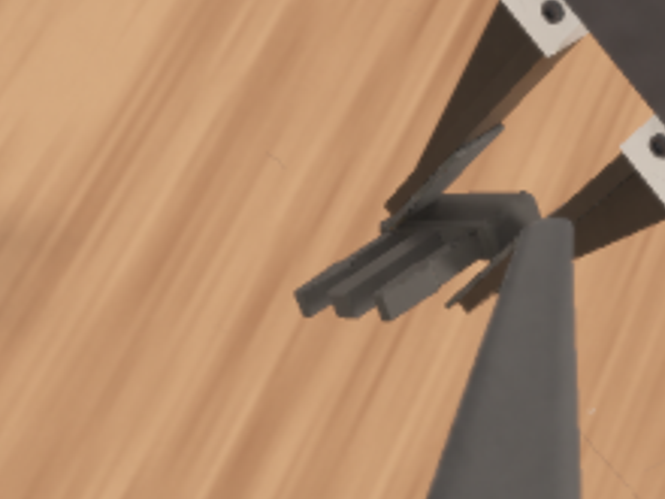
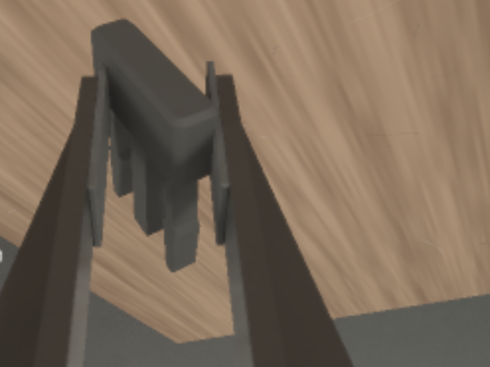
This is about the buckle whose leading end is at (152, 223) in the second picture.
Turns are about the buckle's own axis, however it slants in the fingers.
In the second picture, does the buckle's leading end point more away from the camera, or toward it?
Away
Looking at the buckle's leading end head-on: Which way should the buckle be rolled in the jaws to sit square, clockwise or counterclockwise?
Counterclockwise
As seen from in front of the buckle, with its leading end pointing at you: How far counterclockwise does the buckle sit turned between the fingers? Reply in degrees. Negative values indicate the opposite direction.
-29
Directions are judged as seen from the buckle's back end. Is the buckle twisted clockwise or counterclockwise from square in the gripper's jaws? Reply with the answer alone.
Counterclockwise
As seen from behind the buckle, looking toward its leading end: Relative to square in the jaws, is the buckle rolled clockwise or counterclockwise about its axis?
Counterclockwise
